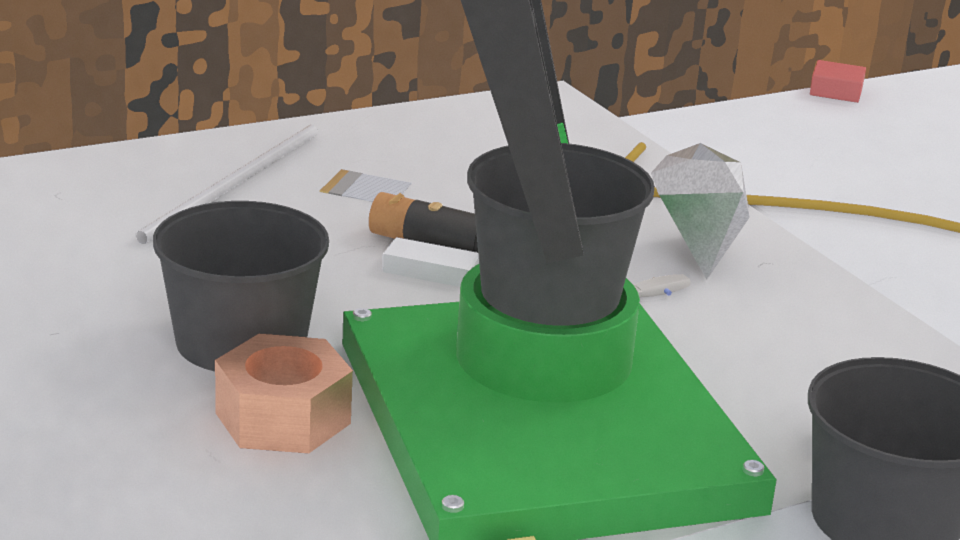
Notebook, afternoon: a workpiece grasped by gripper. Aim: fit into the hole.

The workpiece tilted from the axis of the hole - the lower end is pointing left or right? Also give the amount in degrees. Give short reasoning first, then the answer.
Lower end at [550, 291]
10 mm back along its center line: [553, 264]
If it were straight, that would be at [553, 264]
The difference has a component of 0.0 px left
At about 3.08 px/mm, that's 0.0 / 3.08 = 0.0 mm
Its upper end leans asin(0.0 / 10) = 0° that way
Answer: 0 degrees

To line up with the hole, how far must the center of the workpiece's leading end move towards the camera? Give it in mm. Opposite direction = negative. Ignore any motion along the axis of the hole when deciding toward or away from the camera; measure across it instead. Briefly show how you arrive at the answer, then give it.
Lower end at [550, 291], hole at [550, 291]
Gap along the axis ≈ 2.7 mm
Pushed straight in, it lands at [549, 299]
Its miss has a component of 8.0 px towards the camera
Scale that way ≈ 1.4 px/mm
Offset = 8.0 / 1.4 = 5.7 mm
Answer: -5.7

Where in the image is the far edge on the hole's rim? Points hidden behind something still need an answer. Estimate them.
[553, 257]

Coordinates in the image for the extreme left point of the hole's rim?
[473, 284]

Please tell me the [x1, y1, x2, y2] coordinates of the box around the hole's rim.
[473, 256, 626, 328]

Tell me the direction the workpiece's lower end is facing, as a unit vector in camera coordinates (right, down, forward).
[-0.06, 0.89, 0.45]

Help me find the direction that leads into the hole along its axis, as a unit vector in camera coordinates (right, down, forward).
[-0.06, 0.89, 0.45]

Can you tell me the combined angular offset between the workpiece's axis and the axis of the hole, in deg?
0
